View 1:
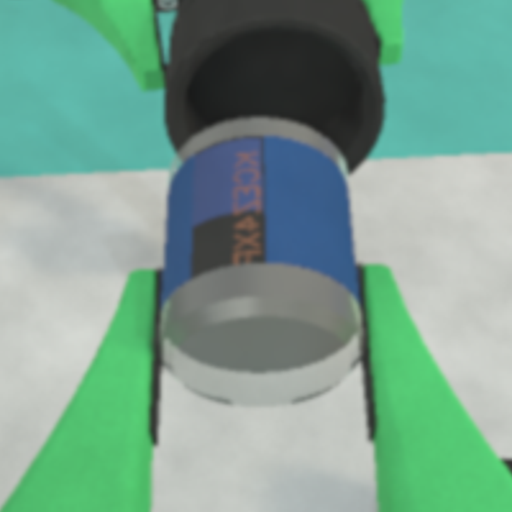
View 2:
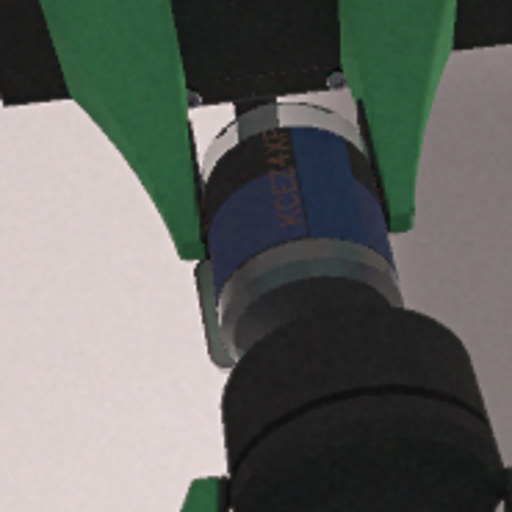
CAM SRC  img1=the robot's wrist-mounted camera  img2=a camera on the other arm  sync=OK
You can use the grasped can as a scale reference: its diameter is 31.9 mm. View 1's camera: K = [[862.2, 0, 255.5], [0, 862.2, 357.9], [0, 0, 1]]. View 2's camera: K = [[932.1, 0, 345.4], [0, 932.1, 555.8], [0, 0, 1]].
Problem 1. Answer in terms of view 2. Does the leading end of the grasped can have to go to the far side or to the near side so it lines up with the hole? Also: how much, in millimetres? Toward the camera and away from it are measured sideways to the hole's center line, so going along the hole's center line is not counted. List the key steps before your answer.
Leading end at (314, 333), hole at (348, 400)
Gap along the axis ≈ 14.5 mm
Pushed straight in, it lands at (327, 396)
Its miss has a component of 7.4 px to the near side
Scale that way ≈ 4.09 px/mm
Offset = 7.4 / 4.09 = 1.8 mm
=> Far side, 1.8 mm
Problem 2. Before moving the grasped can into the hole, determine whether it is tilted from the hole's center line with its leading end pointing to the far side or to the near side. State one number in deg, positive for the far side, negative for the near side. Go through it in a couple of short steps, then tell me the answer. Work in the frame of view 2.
Leading end at (314, 333)
30 mm back along its center line: (291, 204)
If it were straight, that would be at (292, 220)
The difference has a component of 16.5 px to the near side
At about 4.53 px/mm, that's 16.5 / 4.53 = 3.6 mm
Its rear end leans asin(3.6 / 30) = 7° that way, so its leading end points to the far side
=> 7
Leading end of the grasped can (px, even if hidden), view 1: (257, 176)
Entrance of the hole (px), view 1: (274, 119)
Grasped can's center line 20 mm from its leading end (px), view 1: (259, 266)
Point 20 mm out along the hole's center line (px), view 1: (277, 190)
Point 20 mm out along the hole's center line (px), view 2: (330, 315)
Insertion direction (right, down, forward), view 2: [0.16, 0.84, -0.53]
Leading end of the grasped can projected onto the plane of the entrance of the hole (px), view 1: (256, 126)
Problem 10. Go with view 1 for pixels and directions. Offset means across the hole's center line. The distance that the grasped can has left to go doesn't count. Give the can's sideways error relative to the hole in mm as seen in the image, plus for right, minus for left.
-3.4 mm
